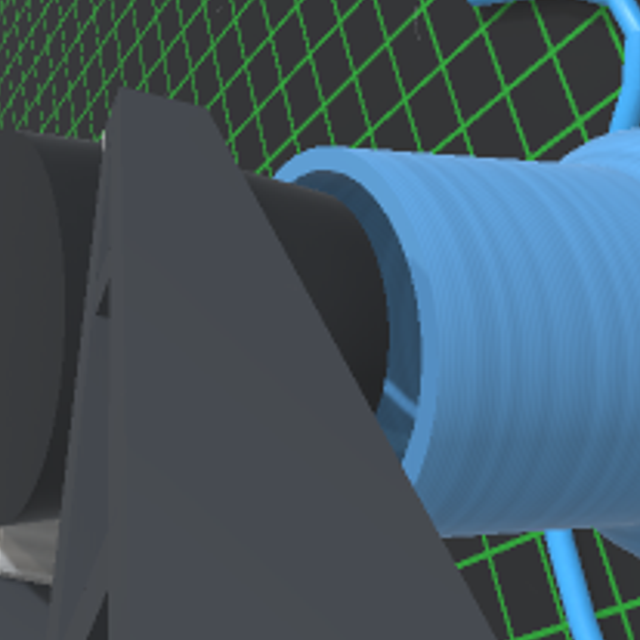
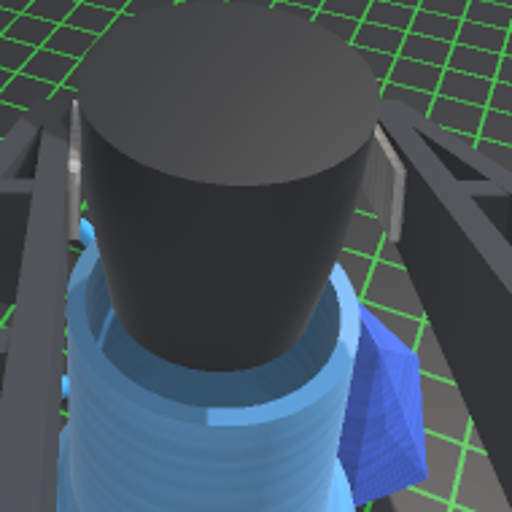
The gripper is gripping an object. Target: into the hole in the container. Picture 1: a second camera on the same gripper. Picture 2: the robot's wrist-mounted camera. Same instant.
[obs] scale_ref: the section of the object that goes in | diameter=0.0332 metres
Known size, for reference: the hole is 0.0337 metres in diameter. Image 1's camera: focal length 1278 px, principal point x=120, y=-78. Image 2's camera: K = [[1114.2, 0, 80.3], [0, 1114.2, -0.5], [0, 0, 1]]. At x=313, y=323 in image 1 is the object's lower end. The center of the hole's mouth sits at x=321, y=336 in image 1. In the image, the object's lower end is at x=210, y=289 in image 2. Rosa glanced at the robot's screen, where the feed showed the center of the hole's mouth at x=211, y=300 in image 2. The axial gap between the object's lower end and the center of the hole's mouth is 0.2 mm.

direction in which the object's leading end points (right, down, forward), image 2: [0.01, 0.84, 0.54]
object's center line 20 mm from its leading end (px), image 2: x=219, y=176
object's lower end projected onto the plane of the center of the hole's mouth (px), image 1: x=314, y=323
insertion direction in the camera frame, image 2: [0.01, 0.84, 0.54]
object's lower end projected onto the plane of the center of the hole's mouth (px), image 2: x=210, y=290
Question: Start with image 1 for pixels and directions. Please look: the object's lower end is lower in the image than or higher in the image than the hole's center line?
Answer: higher
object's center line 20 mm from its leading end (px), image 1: x=138, y=321
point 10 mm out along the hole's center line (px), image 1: x=236, y=335
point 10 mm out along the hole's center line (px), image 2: x=216, y=246
